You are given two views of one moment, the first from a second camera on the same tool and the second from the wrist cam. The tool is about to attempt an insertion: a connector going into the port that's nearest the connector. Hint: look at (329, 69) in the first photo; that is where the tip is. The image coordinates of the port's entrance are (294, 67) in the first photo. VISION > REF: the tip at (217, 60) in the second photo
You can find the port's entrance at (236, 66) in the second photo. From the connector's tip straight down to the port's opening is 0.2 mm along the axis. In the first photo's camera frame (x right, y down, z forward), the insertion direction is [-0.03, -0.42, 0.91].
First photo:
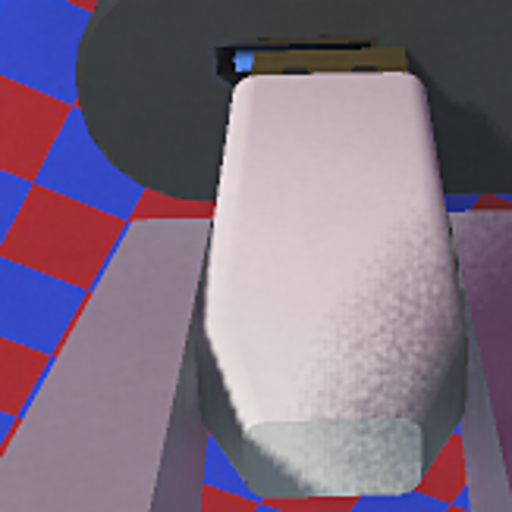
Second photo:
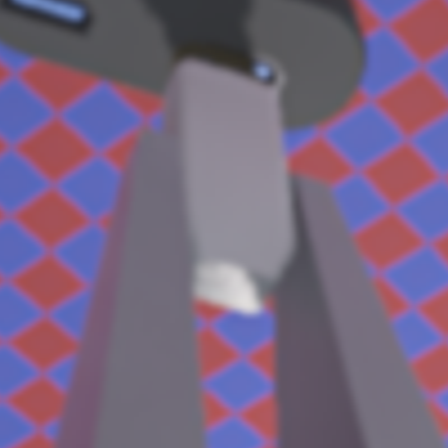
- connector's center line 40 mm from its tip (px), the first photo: (332, 387)
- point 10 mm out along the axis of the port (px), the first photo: (291, 123)
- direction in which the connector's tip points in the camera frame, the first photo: [-0.03, -0.42, 0.91]
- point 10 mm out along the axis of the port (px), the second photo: (239, 106)
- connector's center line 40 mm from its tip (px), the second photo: (227, 251)
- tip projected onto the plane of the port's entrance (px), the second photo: (217, 59)
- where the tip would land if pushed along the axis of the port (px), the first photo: (329, 68)
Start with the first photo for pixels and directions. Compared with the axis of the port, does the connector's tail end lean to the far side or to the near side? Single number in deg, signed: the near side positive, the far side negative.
0
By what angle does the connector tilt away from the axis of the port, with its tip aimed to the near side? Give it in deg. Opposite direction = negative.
0
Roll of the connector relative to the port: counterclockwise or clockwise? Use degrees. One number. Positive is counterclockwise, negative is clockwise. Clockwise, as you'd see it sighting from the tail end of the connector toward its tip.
0
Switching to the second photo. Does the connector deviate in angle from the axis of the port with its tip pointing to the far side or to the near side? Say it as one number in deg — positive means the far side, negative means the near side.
0
